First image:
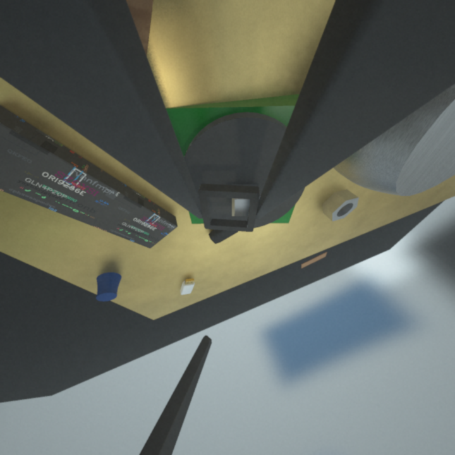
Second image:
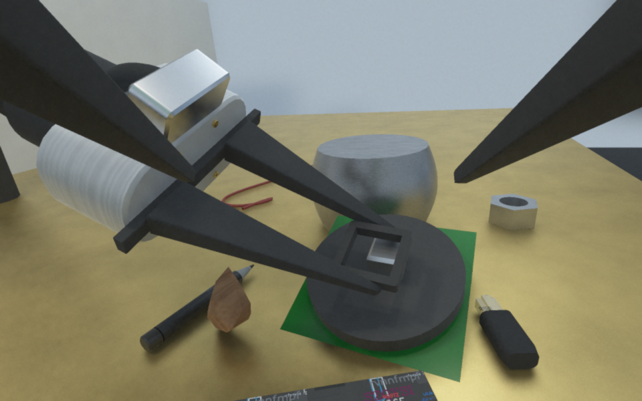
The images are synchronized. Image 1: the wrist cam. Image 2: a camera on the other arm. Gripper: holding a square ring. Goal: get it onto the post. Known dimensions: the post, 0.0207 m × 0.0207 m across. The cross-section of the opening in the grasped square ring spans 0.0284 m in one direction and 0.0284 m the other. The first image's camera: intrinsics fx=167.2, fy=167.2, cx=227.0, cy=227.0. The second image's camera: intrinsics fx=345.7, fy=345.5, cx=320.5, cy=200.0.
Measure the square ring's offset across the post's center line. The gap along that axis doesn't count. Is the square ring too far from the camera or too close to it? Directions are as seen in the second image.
Too close to the camera, by 9.5 mm.
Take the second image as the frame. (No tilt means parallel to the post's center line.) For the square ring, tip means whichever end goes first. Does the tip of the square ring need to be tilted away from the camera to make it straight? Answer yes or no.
no
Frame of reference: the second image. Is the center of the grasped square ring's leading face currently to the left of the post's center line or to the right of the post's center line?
left
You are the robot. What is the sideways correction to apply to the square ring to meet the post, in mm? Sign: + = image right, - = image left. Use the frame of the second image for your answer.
+9.2 mm
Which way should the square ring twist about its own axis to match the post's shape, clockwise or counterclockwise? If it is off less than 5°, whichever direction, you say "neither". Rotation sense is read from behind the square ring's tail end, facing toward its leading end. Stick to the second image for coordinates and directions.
neither
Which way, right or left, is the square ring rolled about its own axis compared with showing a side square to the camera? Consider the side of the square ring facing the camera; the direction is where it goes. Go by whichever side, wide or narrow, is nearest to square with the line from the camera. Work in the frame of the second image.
left
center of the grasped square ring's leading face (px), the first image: [229, 206]
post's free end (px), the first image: [245, 208]
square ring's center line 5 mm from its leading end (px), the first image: [228, 211]
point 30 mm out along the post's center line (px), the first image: [248, 239]
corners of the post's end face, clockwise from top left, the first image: [234, 199], [257, 199], [255, 216], [234, 216]
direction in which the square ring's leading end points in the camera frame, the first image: [0.09, -0.77, 0.63]
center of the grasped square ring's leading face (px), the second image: [372, 257]
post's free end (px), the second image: [386, 247]
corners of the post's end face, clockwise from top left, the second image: [377, 235], [403, 239], [397, 260], [369, 255]
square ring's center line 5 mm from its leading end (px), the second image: [372, 252]
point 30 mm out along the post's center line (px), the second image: [381, 211]
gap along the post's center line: 3.8 mm
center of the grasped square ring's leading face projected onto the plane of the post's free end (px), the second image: [373, 261]
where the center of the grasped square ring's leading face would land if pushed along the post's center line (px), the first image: [229, 203]
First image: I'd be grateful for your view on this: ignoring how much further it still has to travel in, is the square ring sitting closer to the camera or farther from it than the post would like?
closer
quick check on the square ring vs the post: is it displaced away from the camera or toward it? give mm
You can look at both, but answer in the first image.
toward the camera, 5.7 mm
